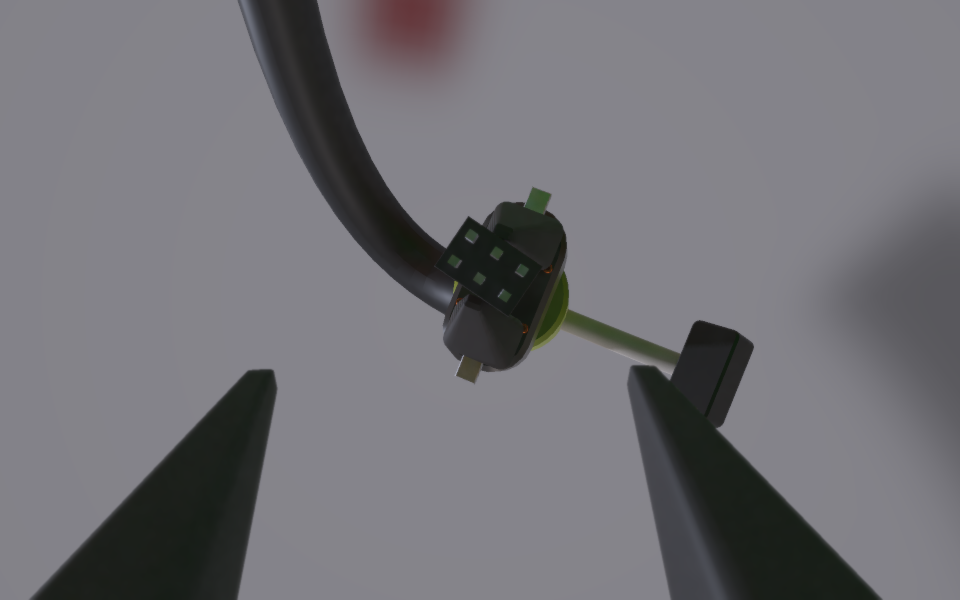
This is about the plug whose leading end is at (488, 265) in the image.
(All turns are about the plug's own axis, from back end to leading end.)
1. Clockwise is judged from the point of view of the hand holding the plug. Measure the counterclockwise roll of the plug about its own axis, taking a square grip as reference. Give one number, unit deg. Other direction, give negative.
12
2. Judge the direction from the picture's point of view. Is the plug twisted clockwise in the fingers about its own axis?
Yes
